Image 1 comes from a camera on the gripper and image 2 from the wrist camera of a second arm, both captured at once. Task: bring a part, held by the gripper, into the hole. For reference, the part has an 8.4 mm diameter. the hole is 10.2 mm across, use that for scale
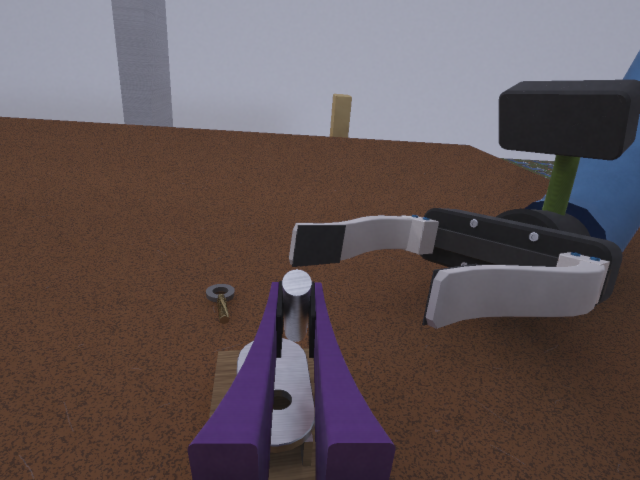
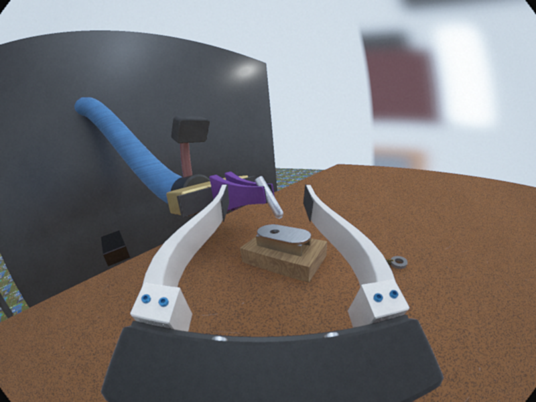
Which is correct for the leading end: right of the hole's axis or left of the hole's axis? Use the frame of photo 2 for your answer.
Right
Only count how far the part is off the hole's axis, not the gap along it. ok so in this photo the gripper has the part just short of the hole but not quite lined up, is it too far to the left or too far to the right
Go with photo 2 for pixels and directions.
too far to the right
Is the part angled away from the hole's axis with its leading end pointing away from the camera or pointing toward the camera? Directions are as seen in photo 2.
Toward
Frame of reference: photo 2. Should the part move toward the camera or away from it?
away
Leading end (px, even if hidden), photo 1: (295, 333)
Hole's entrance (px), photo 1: (278, 399)
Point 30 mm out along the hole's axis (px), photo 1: (281, 331)
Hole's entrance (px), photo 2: (274, 231)
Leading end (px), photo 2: (281, 217)
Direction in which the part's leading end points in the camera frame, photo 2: [0.50, 0.86, -0.12]
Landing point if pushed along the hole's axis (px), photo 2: (282, 236)
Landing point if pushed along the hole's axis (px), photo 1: (293, 374)
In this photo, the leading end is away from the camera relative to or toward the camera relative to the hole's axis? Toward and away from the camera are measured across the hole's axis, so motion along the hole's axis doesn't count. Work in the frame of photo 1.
Away
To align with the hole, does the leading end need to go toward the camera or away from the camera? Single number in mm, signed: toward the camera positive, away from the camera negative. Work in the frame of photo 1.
13.4
